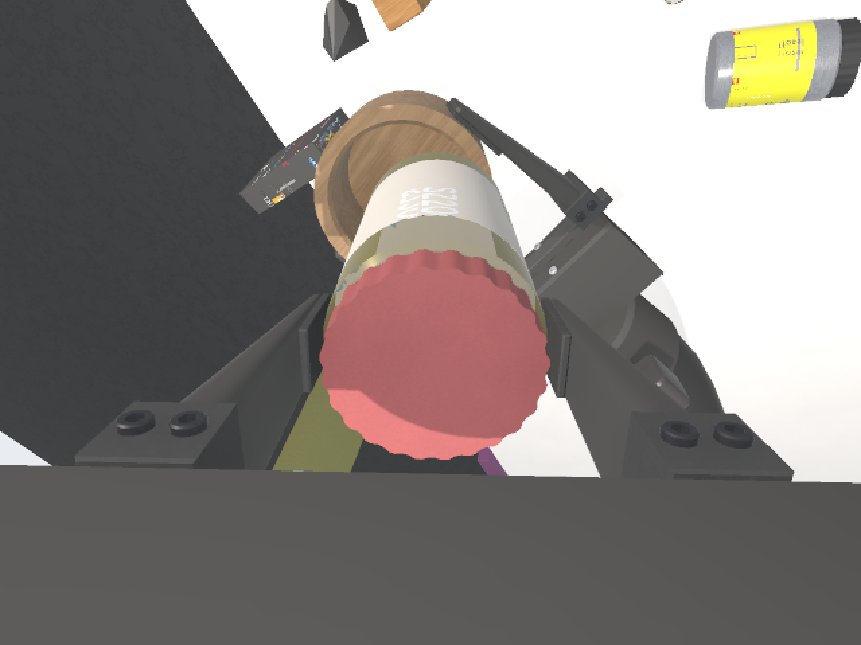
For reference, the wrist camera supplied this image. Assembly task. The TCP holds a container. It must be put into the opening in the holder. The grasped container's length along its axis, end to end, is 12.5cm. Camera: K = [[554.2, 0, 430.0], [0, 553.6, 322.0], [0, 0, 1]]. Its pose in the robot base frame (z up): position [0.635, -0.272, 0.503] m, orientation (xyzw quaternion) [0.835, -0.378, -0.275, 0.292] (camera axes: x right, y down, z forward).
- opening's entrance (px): (403, 200)
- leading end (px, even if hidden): (436, 221)
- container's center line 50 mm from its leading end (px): (435, 263)
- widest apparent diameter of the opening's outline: 146 px
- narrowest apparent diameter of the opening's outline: 141 px
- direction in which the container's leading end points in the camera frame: [0.01, -0.48, 0.88]
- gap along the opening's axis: 15 mm
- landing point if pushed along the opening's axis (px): (436, 211)
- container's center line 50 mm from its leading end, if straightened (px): (435, 262)

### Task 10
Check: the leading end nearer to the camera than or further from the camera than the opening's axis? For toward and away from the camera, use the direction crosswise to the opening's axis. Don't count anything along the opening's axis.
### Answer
further

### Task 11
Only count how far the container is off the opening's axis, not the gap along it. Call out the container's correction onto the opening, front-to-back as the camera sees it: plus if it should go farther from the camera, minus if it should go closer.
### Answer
-4 mm

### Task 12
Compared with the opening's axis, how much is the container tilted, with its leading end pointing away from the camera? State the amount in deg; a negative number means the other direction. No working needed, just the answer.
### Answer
0

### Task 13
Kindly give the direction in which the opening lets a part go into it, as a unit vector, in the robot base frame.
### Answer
[-0.36, 0.00, -0.93]

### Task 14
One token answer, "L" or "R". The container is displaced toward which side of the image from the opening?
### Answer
R

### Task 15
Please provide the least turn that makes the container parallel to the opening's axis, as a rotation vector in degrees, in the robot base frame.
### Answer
[0, 0, 0]

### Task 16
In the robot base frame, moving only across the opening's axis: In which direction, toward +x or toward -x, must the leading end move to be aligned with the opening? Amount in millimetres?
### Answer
-x, 5 mm
